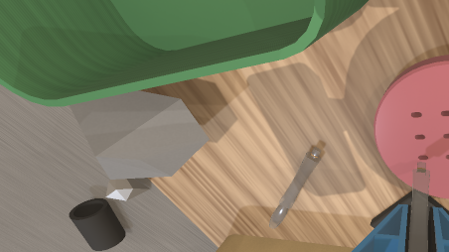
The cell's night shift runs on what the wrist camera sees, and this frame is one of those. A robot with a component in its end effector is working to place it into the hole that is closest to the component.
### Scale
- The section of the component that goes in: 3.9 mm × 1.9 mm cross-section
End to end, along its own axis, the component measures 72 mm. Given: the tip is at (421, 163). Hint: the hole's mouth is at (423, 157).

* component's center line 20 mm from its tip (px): (420, 198)
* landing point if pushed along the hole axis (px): (422, 160)
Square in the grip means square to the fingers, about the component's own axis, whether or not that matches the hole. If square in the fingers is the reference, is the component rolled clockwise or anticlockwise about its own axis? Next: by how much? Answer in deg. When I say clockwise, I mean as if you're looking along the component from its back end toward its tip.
Can't tell exactly from this view: probably between 25.0 degrees clockwise and 9.0 degrees anticlockwise. A closer look or another angle would help.
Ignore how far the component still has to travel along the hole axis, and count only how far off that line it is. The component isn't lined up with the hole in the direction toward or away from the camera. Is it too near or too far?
Too far
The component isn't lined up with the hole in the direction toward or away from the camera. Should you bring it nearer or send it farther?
Nearer
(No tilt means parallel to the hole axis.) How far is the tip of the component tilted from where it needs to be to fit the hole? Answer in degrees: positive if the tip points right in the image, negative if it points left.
-6.3°
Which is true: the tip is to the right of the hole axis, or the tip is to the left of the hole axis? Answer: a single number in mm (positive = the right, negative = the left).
0.0
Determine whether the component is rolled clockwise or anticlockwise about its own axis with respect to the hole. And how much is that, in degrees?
Can't tell exactly from this view: somewhere between 38.0 degrees clockwise and 4.0 degrees clockwise. A closer look or another angle would help.
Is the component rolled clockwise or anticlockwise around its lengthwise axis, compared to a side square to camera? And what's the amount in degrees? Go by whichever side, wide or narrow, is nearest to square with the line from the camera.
Unclear from this view: probably between 26.0 degrees clockwise and 9.0 degrees anticlockwise. I'd look again from closer, or from another side.
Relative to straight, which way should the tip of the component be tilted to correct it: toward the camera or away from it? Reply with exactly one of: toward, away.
away
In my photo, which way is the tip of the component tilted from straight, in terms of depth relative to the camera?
Toward the camera
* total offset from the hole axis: 1.4 mm
